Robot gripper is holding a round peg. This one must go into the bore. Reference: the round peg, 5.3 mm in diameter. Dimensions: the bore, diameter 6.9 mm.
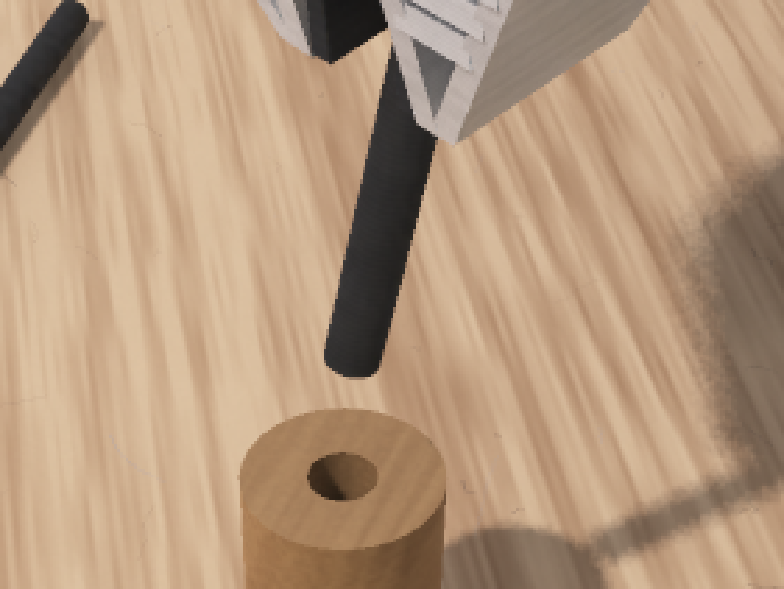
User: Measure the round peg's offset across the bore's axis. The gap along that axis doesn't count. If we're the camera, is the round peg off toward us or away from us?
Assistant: toward us
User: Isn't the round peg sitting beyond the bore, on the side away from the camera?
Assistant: No
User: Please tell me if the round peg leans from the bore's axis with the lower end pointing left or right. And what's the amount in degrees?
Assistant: left, 10.1°
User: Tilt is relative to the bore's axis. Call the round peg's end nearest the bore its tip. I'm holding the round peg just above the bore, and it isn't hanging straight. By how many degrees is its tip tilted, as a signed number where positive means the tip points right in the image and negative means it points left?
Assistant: -10.1°
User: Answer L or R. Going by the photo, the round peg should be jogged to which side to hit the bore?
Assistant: L
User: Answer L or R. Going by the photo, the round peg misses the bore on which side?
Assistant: R
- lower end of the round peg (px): (352, 359)
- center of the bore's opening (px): (342, 476)
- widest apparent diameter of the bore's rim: 71 px
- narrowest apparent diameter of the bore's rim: 48 px
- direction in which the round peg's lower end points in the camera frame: [-0.13, 0.63, 0.76]
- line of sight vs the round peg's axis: 50.6°
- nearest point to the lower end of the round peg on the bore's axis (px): (343, 350)
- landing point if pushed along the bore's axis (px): (351, 485)
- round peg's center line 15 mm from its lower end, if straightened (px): (352, 219)
